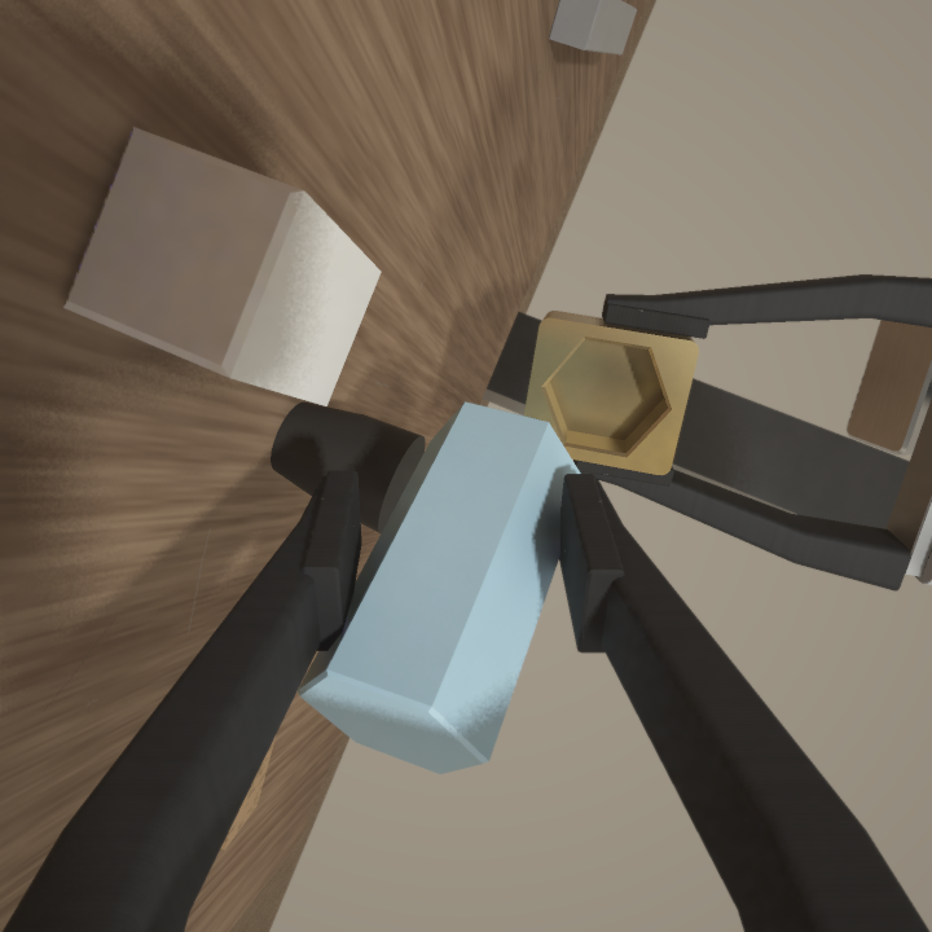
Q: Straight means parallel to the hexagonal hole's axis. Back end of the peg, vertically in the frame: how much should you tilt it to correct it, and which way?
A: 31.4°, up

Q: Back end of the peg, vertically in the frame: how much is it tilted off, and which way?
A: 31.4°, down

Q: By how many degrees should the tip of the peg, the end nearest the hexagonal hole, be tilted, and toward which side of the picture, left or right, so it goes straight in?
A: 12.2° to the left

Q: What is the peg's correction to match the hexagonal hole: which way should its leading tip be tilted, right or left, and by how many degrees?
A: Left, 12.2 degrees

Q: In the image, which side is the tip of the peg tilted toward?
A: Right

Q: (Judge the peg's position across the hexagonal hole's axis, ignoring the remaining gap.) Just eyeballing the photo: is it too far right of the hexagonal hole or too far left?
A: It's too far left.
